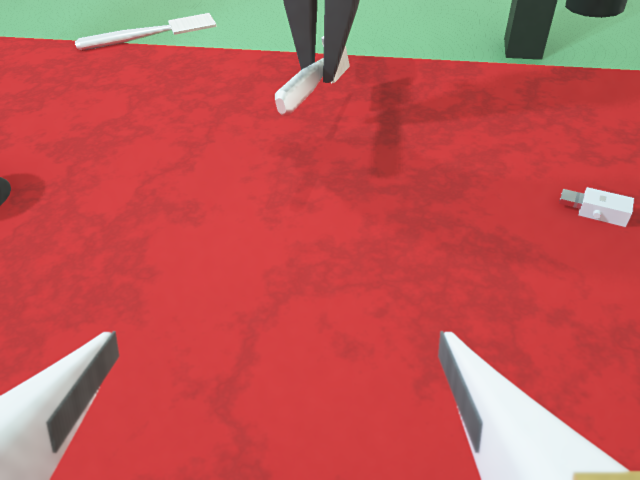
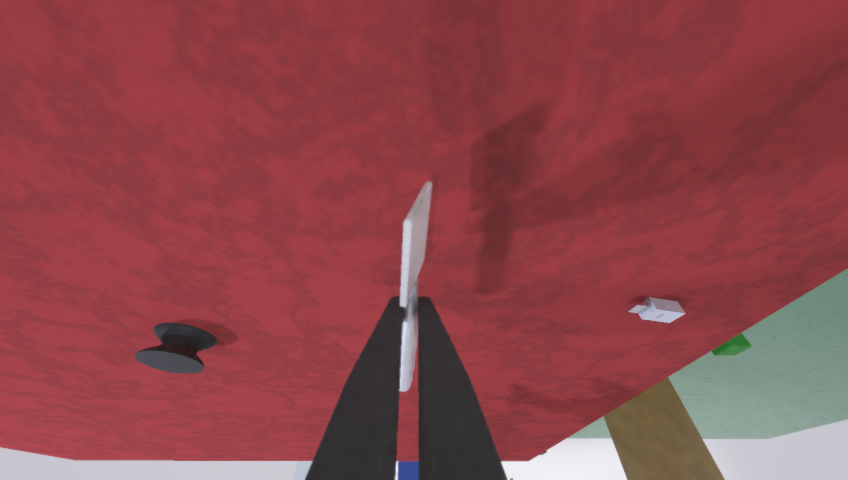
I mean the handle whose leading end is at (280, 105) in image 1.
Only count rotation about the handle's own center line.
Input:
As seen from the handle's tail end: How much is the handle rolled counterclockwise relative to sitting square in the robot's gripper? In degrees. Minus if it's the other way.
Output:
-15
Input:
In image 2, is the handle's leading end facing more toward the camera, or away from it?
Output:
away
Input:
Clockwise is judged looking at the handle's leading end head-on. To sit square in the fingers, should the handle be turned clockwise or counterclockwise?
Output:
clockwise
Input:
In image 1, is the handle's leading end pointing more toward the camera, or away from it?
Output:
toward
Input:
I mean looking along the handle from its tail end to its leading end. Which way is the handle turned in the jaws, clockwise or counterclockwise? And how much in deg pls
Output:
15° clockwise
